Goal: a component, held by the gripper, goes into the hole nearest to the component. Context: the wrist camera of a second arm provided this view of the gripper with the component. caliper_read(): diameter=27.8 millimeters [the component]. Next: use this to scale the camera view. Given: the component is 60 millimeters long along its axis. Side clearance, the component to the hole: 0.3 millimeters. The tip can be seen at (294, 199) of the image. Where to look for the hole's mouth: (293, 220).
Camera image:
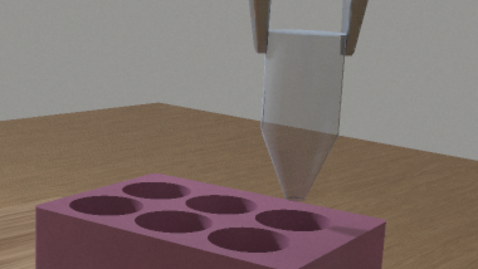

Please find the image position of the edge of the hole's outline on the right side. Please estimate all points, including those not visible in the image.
(332, 222)

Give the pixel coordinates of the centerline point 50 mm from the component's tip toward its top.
(304, 62)

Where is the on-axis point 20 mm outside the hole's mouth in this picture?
(297, 167)

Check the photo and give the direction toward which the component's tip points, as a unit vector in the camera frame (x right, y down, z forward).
[-0.04, 0.97, 0.23]

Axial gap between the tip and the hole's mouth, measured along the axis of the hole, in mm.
8 mm

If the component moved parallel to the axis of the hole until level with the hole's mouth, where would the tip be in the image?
(293, 219)

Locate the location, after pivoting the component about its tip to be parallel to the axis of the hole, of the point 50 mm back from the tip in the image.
(304, 62)

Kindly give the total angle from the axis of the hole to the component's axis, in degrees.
0 deg
